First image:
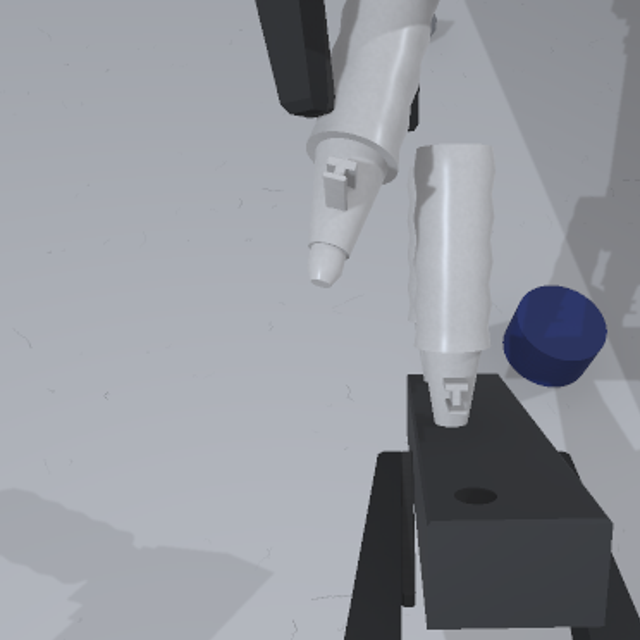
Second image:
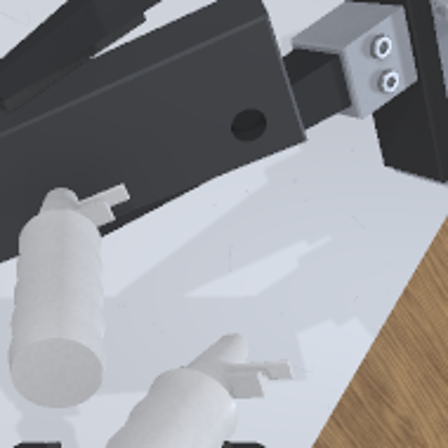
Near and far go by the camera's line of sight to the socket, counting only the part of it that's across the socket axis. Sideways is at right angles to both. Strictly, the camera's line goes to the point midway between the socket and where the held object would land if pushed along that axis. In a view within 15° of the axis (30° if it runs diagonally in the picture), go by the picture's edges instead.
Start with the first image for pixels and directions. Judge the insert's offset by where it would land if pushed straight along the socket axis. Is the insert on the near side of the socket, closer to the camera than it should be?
No
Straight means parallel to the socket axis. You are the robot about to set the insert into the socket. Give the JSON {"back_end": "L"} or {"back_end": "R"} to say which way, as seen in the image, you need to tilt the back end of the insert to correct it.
{"back_end": "L"}
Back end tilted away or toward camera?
away
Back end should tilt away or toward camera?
toward
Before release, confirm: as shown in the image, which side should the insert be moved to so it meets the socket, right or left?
Right
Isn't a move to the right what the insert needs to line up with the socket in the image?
Yes
